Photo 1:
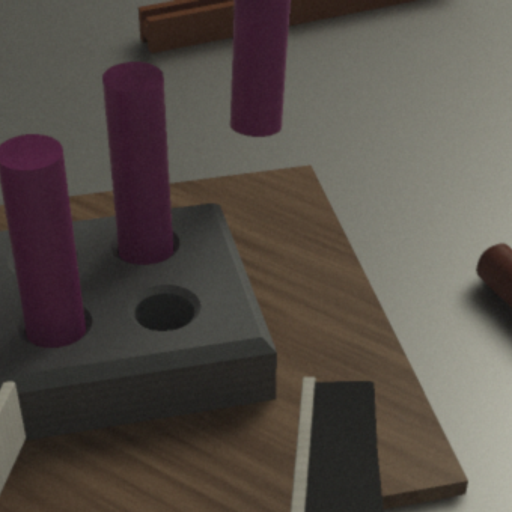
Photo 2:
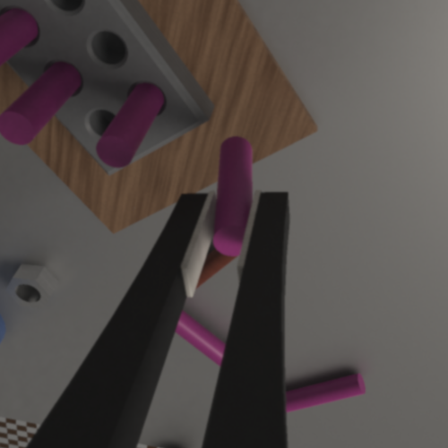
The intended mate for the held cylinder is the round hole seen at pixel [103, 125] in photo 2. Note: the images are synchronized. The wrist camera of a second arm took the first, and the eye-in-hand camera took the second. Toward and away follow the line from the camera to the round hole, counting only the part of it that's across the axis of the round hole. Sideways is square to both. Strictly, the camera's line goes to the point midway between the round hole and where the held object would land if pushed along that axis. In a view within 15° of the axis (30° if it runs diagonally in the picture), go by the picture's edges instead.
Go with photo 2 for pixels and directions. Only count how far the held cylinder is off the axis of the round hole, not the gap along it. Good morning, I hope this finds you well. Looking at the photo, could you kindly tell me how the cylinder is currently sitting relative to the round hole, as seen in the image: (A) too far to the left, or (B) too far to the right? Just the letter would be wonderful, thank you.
B
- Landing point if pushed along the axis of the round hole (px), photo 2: (240,135)
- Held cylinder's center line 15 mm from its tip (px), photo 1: (260,41)
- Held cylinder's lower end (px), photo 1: (255,125)
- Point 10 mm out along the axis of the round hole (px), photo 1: (160,255)
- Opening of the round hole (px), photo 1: (164,307)

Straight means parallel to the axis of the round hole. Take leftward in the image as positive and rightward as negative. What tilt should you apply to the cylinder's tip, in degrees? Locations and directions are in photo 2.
-6°
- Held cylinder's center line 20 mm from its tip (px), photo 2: (234,189)
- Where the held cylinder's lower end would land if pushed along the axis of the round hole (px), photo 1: (255,170)
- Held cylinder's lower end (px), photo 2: (236,150)
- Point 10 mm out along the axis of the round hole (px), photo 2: (92,141)

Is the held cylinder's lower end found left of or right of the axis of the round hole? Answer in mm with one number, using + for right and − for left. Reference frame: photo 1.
+16

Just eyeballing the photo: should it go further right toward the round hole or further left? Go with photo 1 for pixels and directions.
It should go further left.
